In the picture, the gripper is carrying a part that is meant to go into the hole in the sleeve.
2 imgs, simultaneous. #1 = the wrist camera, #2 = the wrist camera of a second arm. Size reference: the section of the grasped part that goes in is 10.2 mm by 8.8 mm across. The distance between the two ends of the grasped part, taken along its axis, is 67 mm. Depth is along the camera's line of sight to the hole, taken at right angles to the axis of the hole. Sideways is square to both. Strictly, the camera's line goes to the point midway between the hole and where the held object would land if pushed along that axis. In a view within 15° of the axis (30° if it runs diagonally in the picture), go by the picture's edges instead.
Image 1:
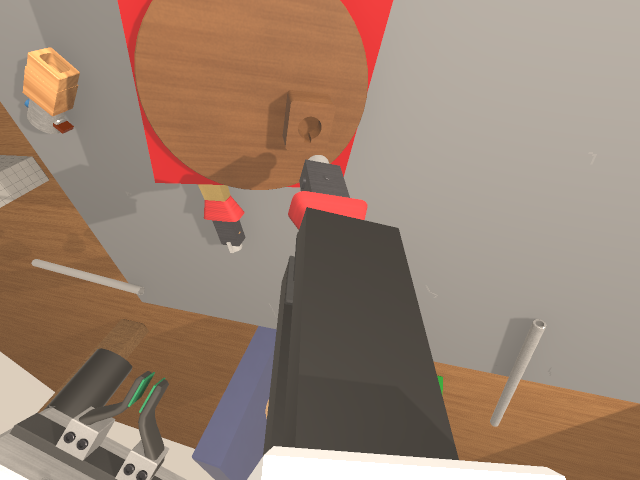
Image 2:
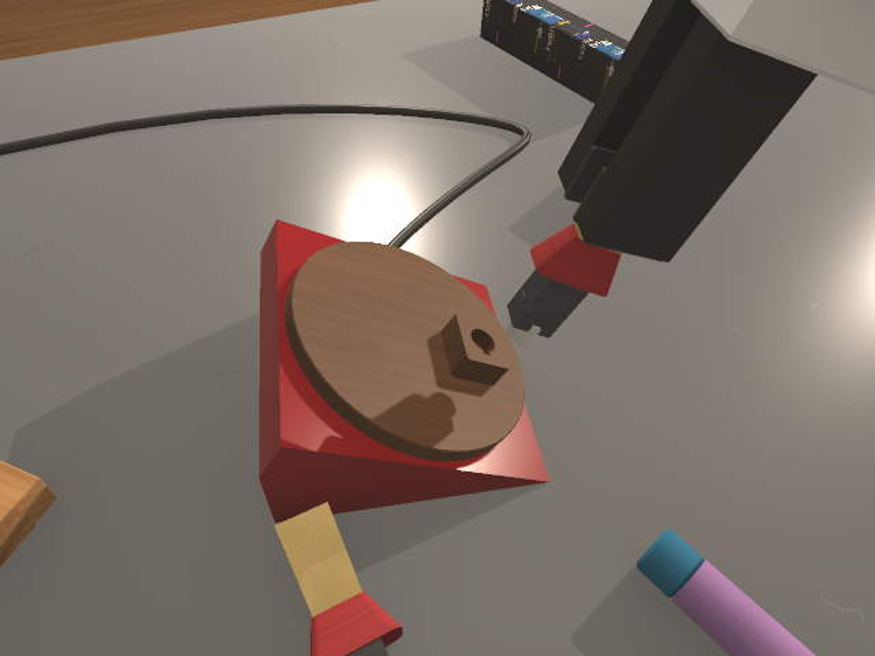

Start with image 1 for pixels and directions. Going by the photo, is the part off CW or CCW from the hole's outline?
It's off 6° CW.

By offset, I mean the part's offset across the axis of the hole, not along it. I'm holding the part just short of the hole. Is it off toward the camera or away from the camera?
It's off away from the camera.

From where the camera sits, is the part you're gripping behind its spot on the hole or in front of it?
Behind

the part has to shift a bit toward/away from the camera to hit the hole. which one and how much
toward, 8 mm

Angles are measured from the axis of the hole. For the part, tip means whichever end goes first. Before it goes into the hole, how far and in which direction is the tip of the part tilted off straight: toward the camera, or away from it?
2° away from the camera

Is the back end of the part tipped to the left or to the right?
left
